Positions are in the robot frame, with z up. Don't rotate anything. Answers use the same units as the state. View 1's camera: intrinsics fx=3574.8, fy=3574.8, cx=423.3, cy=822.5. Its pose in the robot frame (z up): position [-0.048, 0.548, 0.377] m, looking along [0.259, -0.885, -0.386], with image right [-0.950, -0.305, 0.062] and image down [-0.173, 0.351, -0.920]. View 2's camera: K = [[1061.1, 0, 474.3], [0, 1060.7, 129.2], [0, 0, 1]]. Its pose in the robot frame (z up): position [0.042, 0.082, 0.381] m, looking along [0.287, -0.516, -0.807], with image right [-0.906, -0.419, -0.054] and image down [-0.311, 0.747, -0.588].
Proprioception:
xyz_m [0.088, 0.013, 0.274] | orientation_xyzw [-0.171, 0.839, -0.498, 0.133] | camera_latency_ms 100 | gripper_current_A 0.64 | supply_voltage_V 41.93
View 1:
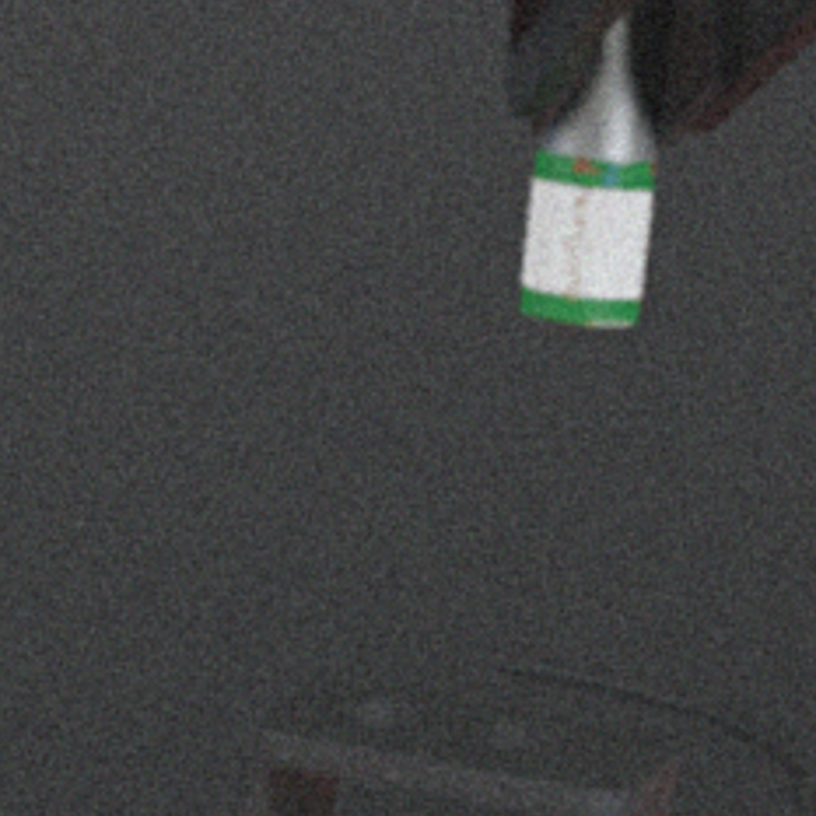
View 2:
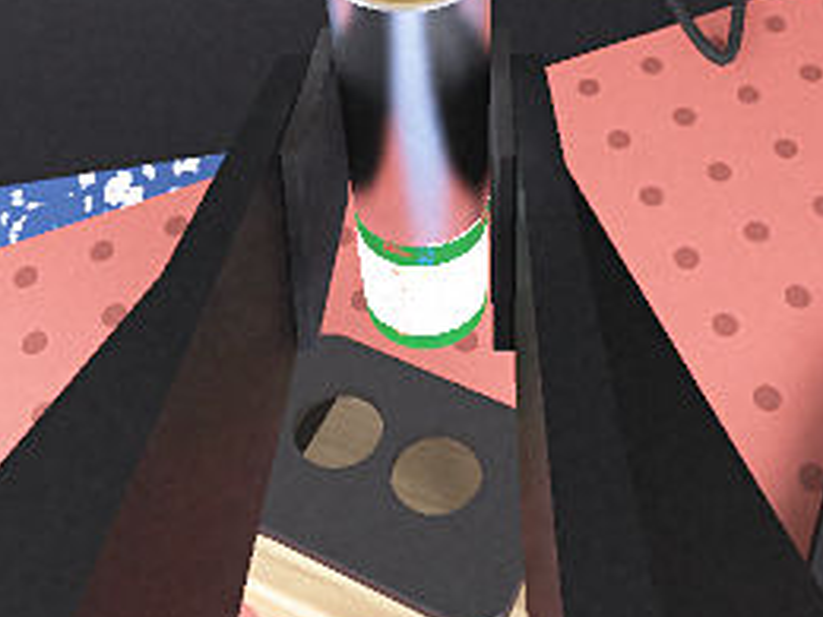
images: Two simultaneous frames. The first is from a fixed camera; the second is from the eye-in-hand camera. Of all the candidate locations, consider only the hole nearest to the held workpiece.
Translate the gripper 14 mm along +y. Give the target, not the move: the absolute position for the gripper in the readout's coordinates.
[0.088, 0.027, 0.274]

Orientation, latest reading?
[-0.171, 0.839, -0.498, 0.133]

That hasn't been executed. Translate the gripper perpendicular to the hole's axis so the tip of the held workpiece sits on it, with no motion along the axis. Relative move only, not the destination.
[0.003, -0.005, -0.001]
